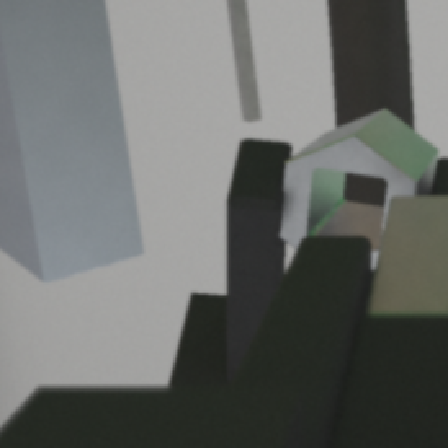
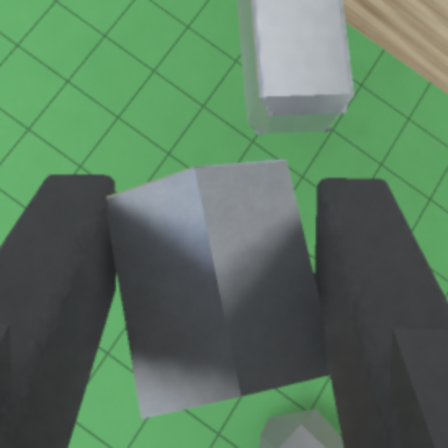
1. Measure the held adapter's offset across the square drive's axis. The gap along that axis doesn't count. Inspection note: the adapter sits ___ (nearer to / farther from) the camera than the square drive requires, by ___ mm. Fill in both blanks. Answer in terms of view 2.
Nearer to, 1 mm

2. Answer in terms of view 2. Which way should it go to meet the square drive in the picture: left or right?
Right

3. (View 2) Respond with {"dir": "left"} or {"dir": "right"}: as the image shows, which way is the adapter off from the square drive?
{"dir": "left"}

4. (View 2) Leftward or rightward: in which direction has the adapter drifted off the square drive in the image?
Leftward

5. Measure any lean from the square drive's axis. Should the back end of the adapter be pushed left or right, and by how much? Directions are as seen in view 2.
Left, 8°
